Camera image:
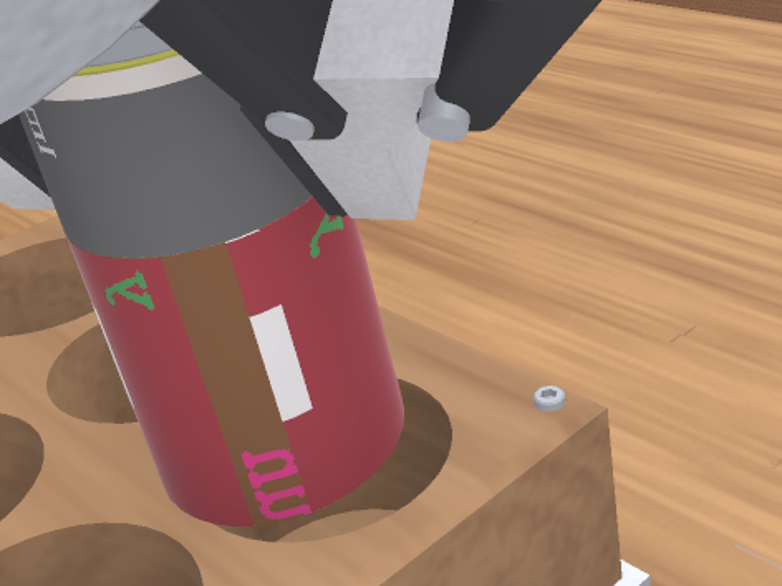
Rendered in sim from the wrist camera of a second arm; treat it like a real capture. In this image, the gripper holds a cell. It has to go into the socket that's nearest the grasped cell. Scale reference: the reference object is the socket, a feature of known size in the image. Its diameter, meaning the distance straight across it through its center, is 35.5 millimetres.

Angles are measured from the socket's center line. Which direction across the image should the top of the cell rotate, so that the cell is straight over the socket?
Right
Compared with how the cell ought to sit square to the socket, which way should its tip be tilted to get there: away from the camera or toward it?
Toward it
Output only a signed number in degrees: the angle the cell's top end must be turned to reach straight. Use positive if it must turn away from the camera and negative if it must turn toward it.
2
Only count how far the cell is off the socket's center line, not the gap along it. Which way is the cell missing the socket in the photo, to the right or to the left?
It's missing it to the left.
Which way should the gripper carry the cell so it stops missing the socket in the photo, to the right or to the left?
It should carry it to the right.
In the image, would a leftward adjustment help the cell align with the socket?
No
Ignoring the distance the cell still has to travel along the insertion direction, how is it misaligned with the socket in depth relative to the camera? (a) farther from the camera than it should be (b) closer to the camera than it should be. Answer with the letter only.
a
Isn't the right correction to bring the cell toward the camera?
Yes
